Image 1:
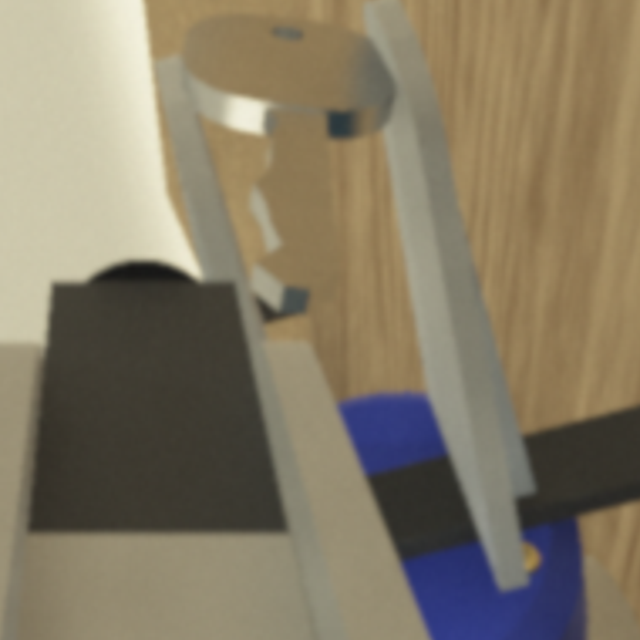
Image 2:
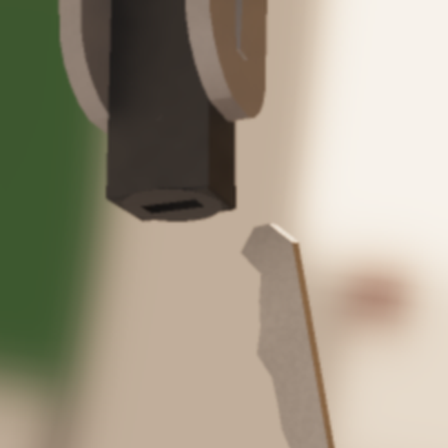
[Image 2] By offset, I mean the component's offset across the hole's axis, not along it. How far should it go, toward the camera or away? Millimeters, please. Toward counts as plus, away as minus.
-4.0 mm
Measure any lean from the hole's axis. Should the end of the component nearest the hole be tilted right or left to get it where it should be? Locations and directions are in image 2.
right
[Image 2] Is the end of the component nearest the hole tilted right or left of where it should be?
left
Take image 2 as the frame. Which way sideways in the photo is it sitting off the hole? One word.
right
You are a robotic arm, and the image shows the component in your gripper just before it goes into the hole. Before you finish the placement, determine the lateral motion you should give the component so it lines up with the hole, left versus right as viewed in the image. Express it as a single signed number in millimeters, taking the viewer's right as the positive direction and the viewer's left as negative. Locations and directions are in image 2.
-12.7 mm
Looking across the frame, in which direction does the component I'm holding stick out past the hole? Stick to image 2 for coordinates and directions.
To the right.
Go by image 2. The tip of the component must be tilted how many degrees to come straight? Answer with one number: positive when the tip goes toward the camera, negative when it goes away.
-6.5°
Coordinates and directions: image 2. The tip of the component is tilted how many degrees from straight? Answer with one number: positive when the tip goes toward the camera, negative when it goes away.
+6.5°
